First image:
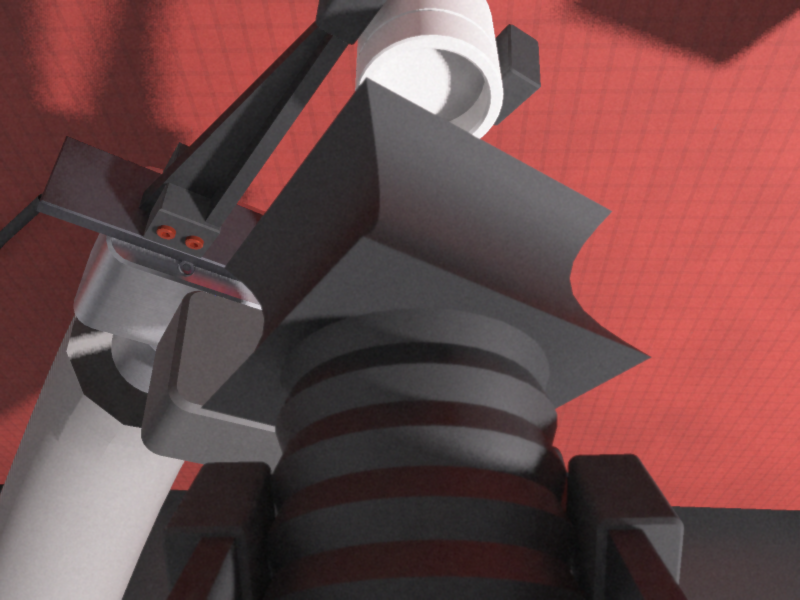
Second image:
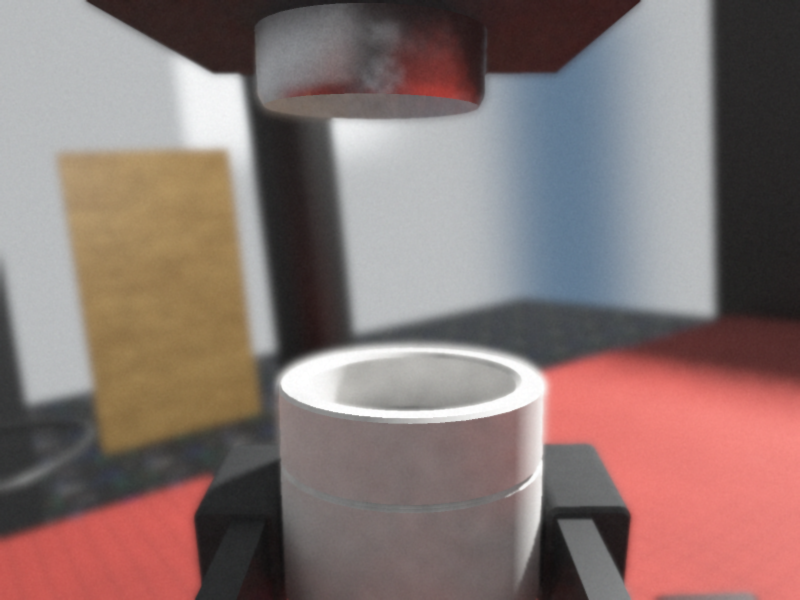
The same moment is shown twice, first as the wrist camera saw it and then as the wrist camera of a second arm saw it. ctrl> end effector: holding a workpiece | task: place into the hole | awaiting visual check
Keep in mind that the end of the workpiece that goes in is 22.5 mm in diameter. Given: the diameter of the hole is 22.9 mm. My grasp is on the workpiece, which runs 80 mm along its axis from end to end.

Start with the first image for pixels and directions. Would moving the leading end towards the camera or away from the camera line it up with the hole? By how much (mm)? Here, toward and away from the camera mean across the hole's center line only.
0 mm
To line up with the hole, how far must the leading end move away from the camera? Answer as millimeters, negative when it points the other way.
0
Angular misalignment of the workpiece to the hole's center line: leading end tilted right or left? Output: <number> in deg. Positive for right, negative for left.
-1
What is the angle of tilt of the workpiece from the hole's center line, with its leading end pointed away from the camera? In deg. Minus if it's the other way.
0
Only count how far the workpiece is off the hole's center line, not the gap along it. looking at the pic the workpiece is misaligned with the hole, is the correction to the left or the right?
to the right
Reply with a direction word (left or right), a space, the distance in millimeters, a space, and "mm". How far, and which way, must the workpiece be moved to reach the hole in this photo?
right 4 mm
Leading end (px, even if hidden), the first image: (408, 209)
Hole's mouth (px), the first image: (428, 102)
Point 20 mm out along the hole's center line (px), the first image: (432, 175)
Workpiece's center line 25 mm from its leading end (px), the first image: (412, 333)
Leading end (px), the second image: (372, 109)
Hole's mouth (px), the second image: (410, 376)
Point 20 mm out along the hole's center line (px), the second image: (409, 190)
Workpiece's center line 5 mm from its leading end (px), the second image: (371, 56)
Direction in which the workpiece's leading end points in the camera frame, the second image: [0.00, 0.99, 0.16]
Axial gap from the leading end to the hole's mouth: 28 mm
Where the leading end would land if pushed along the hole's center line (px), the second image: (376, 382)
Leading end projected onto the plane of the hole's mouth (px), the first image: (406, 102)
